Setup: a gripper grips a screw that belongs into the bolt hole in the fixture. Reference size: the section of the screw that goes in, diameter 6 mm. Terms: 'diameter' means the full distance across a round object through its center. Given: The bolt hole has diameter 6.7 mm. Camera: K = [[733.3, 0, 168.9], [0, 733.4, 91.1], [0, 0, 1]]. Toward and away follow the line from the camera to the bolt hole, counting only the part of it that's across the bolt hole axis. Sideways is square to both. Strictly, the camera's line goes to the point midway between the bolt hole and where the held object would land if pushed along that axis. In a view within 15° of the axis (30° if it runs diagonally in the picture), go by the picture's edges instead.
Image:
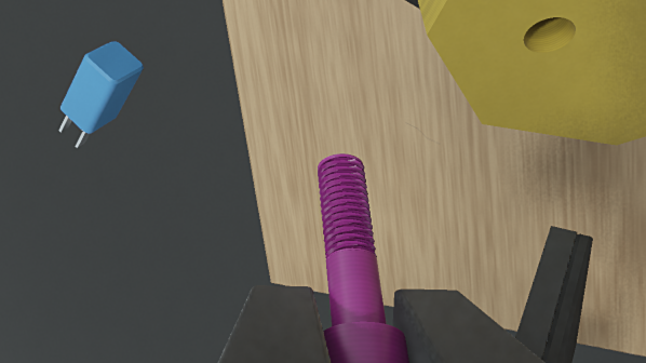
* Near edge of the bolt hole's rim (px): (547, 18)

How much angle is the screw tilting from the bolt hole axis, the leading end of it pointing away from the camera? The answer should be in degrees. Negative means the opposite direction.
-1

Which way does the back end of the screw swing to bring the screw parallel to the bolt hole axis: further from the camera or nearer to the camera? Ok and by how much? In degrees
1° nearer
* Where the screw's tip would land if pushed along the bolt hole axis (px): (326, 55)

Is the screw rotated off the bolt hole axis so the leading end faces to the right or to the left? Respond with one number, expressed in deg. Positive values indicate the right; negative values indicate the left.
0
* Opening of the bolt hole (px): (549, 35)
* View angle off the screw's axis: 55°
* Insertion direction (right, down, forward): [0.06, -0.73, 0.68]
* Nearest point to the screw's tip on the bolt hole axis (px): (598, 149)
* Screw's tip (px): (340, 166)
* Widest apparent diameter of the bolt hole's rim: 54 px
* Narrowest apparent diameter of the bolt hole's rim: 32 px
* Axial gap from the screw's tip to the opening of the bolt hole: 20 mm
